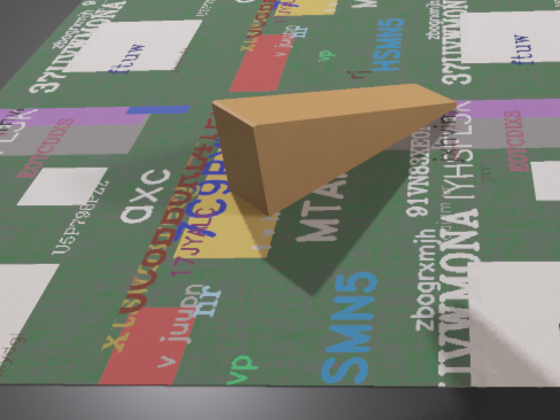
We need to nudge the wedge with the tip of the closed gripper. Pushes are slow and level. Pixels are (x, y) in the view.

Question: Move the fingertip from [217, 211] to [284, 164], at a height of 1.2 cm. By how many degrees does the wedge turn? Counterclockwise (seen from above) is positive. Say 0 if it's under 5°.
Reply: 0
